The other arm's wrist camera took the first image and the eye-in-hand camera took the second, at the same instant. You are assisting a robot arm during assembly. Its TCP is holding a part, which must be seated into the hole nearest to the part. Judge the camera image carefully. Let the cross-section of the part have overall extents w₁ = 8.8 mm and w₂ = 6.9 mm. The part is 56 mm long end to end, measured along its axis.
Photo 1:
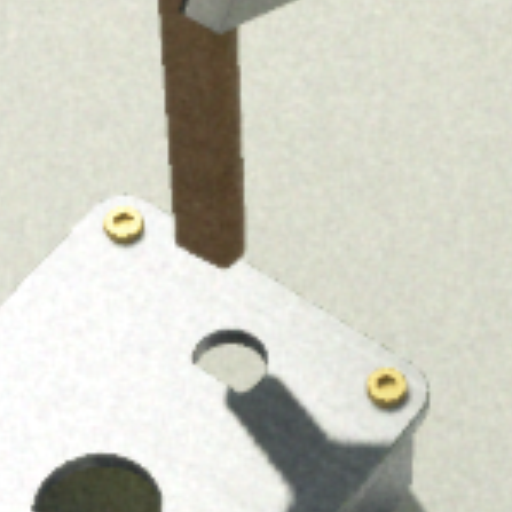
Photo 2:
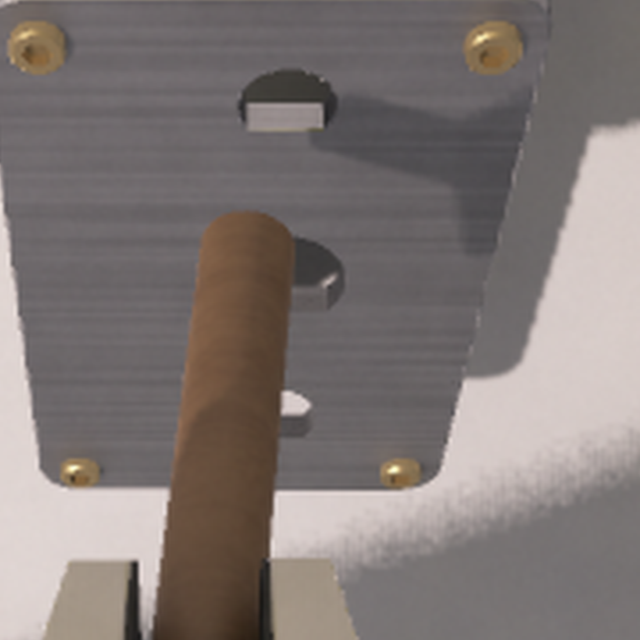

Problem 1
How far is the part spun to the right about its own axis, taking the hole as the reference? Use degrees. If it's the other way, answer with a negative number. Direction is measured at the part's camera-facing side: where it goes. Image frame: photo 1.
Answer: 1
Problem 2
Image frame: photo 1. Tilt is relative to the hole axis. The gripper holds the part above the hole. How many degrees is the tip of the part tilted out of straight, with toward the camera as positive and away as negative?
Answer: +9°
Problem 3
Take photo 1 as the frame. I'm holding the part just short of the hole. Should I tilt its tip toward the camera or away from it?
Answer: Away from the camera.
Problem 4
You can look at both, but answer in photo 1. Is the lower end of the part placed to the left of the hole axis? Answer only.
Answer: yes
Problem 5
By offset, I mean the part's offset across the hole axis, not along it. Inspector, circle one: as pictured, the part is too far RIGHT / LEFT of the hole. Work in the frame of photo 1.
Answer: Left
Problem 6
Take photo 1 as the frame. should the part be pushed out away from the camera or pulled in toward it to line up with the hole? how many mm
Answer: pulled in toward the camera, 5 mm
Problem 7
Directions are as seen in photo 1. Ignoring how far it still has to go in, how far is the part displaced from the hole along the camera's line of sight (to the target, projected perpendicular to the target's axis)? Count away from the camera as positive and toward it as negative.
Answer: +5 mm
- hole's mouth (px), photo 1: (229, 360)
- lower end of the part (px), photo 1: (210, 246)
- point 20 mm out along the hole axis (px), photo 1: (224, 275)
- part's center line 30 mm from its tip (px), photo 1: (201, 68)
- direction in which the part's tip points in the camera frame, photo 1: [-0.04, 0.68, 0.73]
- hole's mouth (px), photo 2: (287, 108)
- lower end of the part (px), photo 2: (248, 245)
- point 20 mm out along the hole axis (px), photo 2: (292, 269)
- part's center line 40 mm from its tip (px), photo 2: (211, 596)
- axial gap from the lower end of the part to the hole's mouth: 19 mm
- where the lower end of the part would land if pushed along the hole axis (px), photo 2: (245, 88)
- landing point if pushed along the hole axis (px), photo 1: (216, 330)
